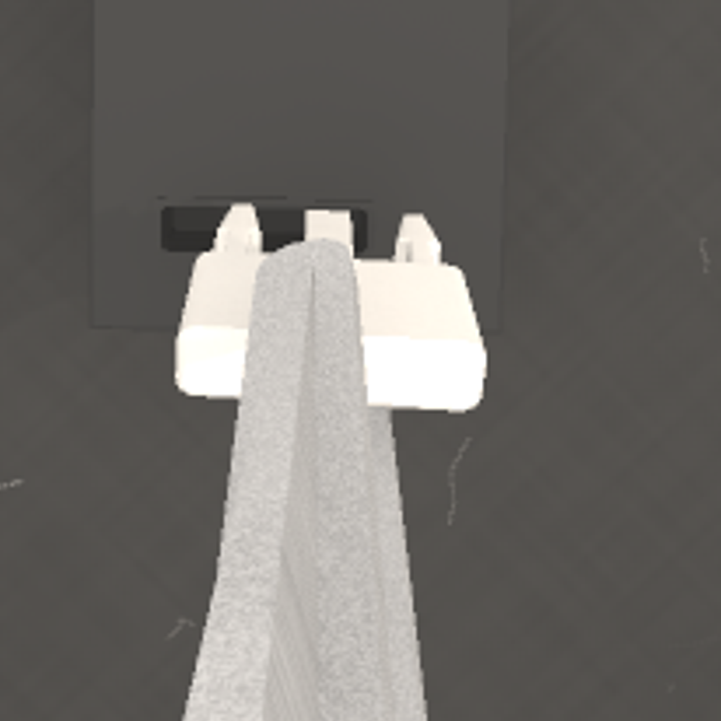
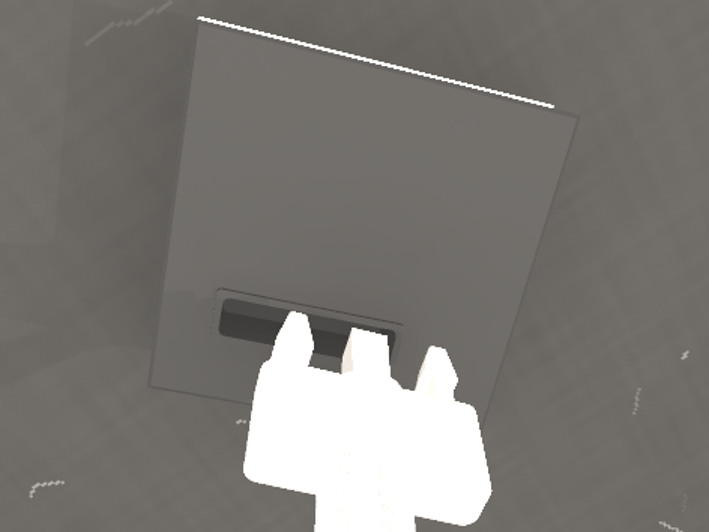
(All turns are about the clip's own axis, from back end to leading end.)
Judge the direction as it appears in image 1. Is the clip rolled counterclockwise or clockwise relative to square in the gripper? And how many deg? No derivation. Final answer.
Clockwise, 18 deg
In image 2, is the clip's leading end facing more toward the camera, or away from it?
Away
